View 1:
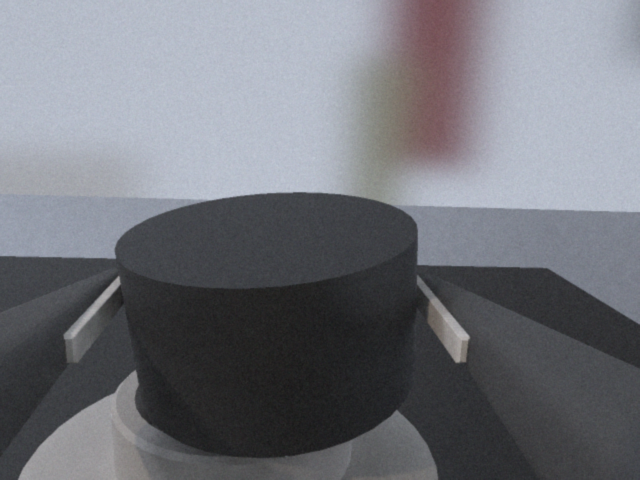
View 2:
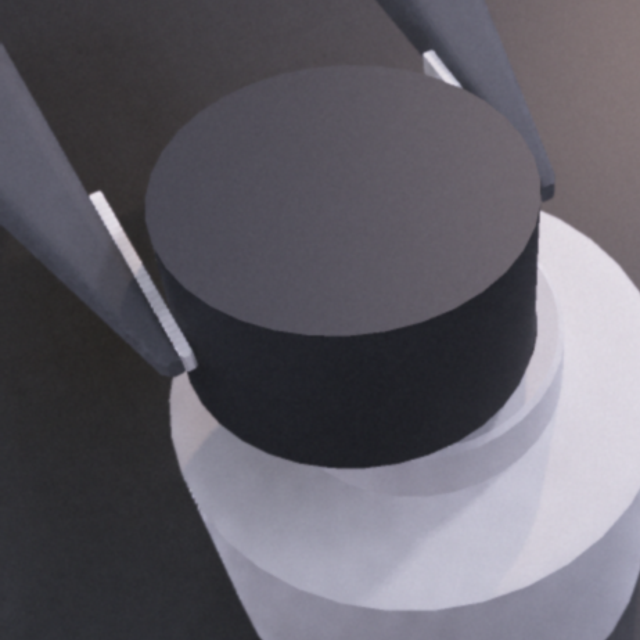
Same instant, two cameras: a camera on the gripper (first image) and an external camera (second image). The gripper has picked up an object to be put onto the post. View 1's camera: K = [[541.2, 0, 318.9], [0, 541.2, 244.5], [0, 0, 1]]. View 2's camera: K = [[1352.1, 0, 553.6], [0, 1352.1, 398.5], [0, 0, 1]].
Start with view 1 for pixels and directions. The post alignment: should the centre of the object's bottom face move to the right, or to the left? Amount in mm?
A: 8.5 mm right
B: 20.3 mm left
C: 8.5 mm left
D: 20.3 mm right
C
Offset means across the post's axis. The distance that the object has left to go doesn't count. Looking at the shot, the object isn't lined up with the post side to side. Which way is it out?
Right
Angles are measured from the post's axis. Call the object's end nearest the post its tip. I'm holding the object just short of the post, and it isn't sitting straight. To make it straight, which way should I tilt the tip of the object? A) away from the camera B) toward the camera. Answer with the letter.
B
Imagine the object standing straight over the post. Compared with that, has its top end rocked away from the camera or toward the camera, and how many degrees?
Toward the camera, 5 degrees.
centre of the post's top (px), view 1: (236,386)
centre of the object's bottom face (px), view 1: (279,365)
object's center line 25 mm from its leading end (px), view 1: (270,246)
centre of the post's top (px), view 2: (414,325)
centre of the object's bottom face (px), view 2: (360,327)
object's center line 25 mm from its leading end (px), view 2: (347,207)
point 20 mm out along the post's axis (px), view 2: (404,247)
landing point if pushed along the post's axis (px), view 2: (364,346)
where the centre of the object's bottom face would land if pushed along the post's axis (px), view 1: (279,388)
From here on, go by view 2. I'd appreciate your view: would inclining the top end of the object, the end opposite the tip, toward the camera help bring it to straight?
Yes
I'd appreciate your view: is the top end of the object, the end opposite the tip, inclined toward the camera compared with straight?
No
